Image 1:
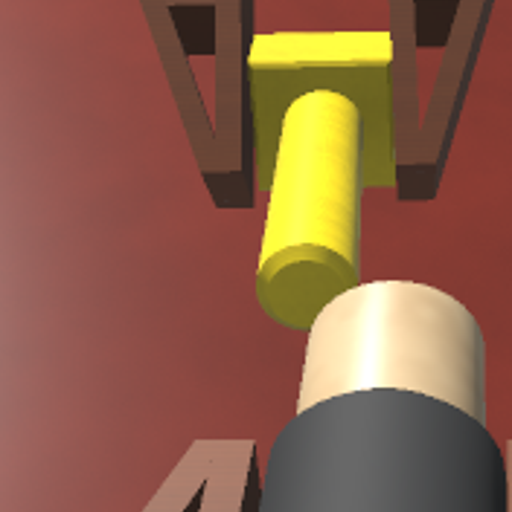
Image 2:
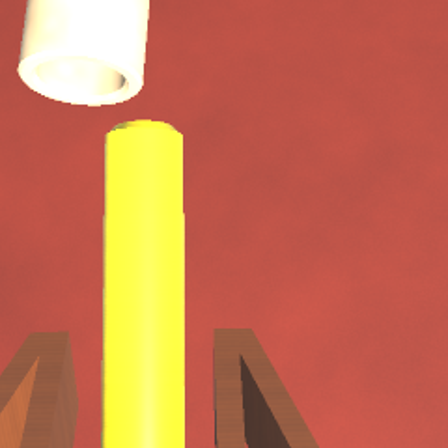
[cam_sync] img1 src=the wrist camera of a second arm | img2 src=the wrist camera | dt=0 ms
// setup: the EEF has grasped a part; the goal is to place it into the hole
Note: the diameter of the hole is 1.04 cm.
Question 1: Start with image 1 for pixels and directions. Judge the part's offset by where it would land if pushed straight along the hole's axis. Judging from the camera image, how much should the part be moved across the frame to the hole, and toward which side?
8.1 mm toward the right
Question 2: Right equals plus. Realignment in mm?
8.1 mm
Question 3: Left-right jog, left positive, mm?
-8.1 mm
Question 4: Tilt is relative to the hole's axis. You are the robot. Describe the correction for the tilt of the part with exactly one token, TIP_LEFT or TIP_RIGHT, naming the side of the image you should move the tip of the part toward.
TIP_LEFT
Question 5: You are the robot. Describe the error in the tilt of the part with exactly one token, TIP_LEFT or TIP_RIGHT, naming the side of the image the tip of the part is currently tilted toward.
TIP_RIGHT
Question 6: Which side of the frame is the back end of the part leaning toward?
Left
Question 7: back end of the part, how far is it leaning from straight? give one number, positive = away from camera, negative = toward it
+8°
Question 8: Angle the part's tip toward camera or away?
away
